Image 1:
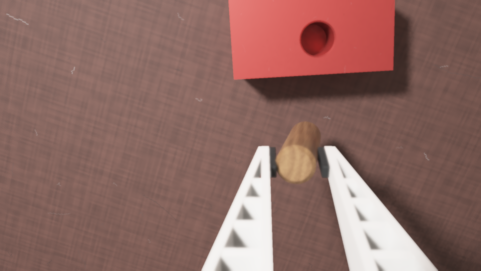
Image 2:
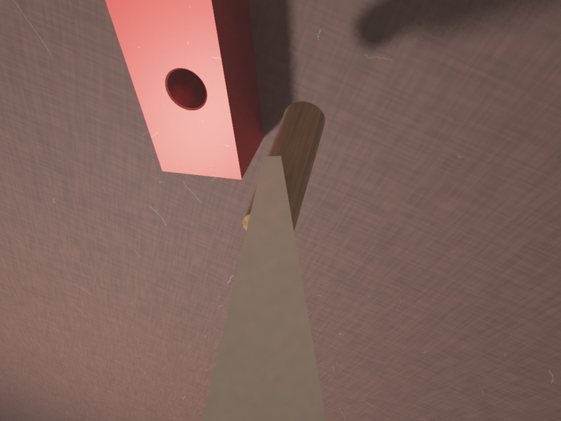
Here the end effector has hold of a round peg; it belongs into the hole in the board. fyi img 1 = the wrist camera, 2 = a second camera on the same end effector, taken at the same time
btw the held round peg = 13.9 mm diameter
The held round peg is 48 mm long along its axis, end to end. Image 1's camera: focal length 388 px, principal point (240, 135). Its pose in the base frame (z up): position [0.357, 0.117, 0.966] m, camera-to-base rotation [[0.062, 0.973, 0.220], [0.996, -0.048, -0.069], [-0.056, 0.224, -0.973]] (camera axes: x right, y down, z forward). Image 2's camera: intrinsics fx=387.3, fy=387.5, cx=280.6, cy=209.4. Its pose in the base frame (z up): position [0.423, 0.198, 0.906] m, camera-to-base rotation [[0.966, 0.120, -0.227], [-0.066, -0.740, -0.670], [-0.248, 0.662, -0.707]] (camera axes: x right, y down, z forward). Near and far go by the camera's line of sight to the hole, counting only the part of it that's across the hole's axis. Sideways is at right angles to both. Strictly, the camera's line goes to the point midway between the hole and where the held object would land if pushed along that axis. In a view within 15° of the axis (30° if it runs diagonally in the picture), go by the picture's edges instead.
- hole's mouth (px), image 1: (317, 39)
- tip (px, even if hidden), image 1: (305, 135)
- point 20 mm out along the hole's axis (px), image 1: (324, 38)
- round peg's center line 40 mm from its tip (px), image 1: (297, 159)
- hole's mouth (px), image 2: (186, 90)
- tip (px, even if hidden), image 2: (305, 116)
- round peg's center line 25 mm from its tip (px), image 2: (287, 170)
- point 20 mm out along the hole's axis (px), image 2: (159, 118)
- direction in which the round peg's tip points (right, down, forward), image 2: [0.25, -0.78, 0.57]
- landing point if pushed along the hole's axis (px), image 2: (306, 114)
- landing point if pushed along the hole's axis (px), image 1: (305, 135)
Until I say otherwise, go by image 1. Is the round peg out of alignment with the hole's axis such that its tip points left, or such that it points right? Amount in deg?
right, 10°
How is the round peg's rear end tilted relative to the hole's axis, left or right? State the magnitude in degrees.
left, 10°
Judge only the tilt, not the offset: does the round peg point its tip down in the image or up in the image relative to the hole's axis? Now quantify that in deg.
0°
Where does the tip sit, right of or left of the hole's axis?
left
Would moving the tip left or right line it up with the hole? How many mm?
right, 3.8 mm
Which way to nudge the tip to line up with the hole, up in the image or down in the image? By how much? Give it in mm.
up, 42.9 mm
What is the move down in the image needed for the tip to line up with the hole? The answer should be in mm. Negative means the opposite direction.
-42.9
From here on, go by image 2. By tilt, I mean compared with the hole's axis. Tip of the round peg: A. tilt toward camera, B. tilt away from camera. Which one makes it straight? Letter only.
B
